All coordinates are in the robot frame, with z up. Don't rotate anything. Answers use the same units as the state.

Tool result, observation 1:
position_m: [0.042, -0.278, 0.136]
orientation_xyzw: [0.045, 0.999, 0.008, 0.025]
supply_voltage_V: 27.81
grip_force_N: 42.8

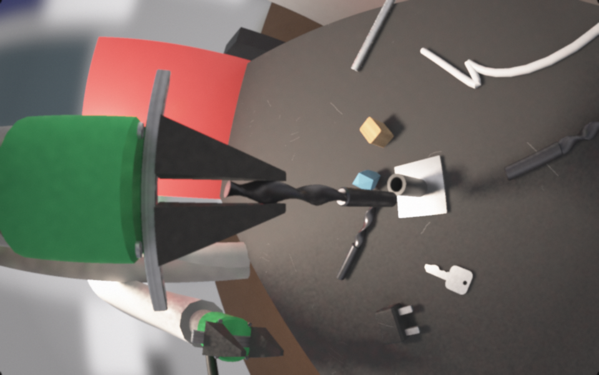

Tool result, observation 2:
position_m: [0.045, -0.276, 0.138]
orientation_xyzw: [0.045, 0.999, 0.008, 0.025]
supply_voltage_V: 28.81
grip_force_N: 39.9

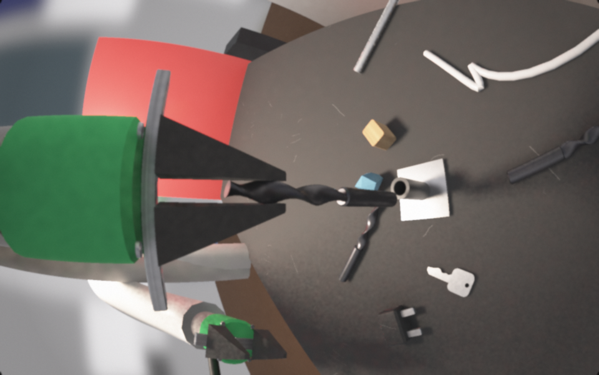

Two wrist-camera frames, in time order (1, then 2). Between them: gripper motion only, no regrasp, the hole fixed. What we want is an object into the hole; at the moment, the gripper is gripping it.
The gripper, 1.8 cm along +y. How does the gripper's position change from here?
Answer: [0.000, 0.018, 0.000]

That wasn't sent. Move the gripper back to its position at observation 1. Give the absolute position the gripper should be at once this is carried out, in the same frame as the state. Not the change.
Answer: [0.042, -0.278, 0.136]
